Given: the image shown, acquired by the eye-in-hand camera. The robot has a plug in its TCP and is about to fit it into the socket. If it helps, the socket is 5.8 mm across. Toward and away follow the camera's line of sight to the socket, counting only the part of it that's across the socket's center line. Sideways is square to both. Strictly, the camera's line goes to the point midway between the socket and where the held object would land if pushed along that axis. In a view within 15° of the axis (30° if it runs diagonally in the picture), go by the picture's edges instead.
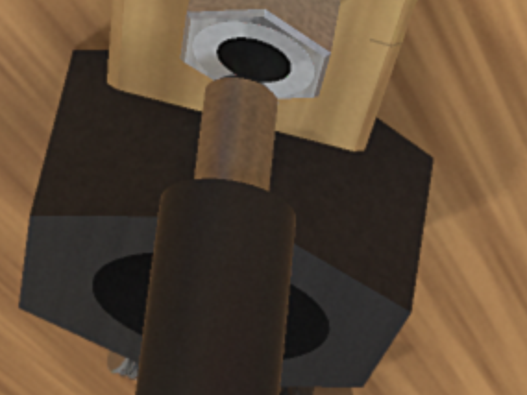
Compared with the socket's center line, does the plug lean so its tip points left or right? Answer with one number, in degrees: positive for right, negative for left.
-4
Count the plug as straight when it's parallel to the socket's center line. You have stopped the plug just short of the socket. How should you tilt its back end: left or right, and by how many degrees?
Left, 4°
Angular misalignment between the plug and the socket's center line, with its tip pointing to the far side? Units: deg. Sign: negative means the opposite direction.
-2
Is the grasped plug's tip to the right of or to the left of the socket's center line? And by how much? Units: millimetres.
0 mm
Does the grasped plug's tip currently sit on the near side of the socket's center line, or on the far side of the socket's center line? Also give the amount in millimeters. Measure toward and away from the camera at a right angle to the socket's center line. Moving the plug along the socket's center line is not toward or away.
0 mm
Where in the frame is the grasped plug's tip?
(242, 88)
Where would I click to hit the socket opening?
(254, 59)
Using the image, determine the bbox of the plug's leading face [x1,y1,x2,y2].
[217, 74, 267, 101]
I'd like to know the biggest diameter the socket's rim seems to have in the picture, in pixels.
77
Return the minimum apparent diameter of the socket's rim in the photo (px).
41
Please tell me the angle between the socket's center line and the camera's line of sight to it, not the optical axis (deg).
55
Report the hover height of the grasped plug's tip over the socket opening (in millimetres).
3
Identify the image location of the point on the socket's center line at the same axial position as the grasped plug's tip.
(248, 90)
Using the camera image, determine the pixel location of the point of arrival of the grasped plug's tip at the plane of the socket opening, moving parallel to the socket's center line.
(248, 58)
